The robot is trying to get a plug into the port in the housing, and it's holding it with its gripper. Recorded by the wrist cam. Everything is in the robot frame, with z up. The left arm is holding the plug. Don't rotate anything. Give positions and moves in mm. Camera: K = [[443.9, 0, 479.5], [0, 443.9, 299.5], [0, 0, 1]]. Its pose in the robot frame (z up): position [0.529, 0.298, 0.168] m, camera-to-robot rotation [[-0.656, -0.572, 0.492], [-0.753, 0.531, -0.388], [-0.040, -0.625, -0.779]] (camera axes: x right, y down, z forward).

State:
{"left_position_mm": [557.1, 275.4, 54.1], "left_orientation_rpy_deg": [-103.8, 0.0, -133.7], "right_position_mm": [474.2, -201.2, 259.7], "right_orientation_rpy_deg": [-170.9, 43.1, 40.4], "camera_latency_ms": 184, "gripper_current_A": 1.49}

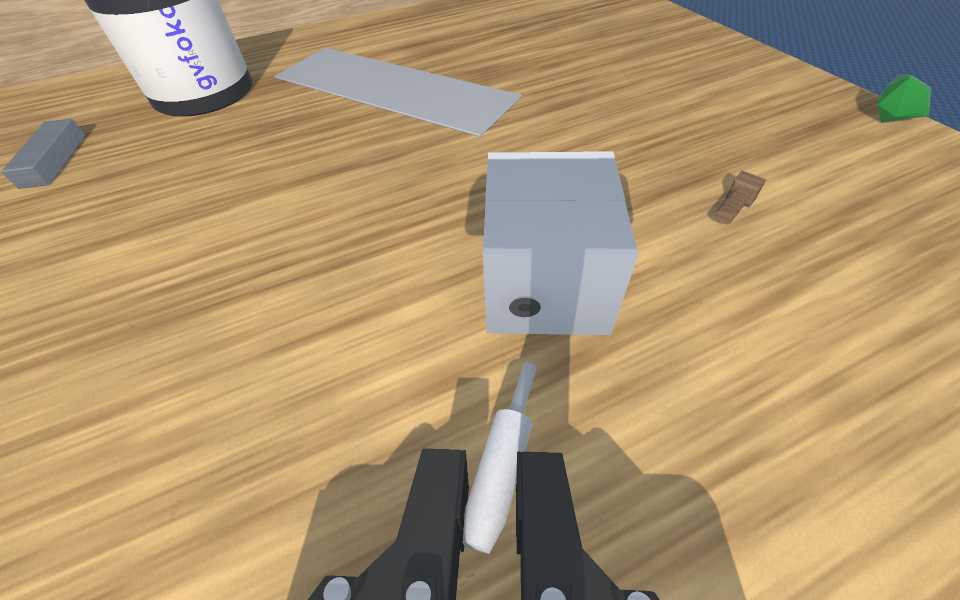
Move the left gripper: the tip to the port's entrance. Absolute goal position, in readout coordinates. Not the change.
[572.8, 262.1, 54.9]

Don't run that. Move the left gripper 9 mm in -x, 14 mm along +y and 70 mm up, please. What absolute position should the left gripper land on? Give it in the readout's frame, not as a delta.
[548.1, 289.4, 124.1]
